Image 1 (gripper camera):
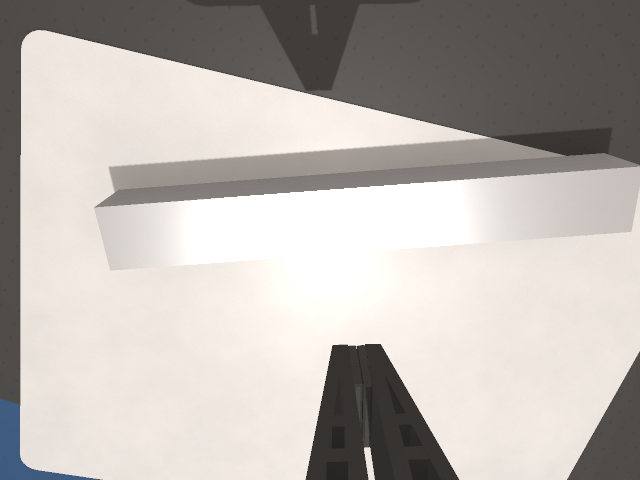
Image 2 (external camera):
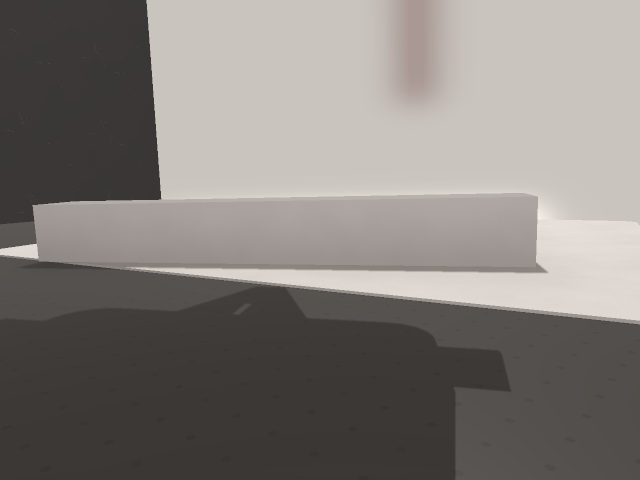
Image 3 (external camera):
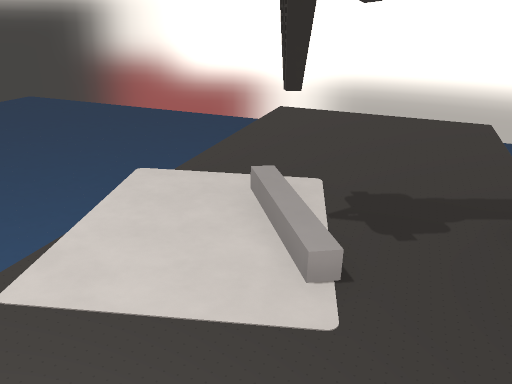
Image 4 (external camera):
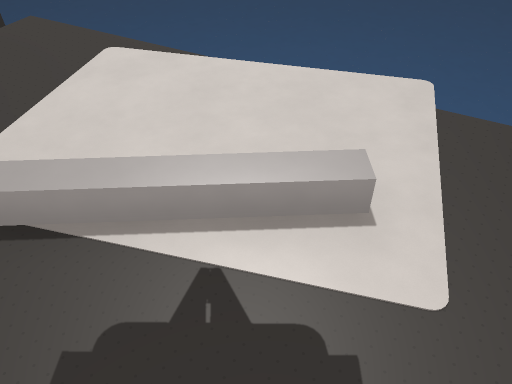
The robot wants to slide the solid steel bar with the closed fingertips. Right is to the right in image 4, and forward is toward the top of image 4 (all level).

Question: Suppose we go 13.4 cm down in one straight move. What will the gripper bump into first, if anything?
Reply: The solid steel bar
